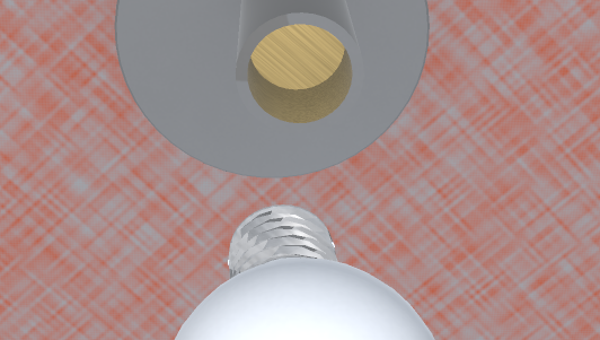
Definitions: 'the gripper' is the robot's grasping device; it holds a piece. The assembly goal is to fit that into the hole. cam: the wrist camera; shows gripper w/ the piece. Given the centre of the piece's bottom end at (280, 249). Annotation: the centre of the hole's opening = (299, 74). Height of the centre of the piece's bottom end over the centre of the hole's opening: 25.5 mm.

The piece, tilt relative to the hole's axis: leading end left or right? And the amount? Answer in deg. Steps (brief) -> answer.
Leading end at (280, 249)
20 mm back along its center line: (291, 322)
If it were straight, that would be at (283, 322)
The difference has a component of 8.7 px right
At about 7.21 px/mm, that's 8.7 / 7.21 = 1.2 mm
Its rear end leans asin(1.2 / 20) = 3° that way, so its leading end points left
Final answer: left, 3°
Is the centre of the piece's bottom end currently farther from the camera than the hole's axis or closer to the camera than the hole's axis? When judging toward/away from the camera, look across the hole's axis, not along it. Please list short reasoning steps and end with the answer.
Leading end at (280, 249), hole at (299, 74)
Gap along the axis ≈ 25.5 mm
Pushed straight in, it lands at (278, 178)
Its miss has a component of 102.9 px farther from the camera
Scale that way ≈ 5.18 px/mm
Offset = 102.9 / 5.18 = 19.9 mm
Final answer: farther
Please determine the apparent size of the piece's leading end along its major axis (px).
98 px
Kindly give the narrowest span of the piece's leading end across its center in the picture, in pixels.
85 px
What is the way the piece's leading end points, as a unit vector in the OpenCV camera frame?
[-0.09, -0.33, 0.94]
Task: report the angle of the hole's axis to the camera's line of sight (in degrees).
20°
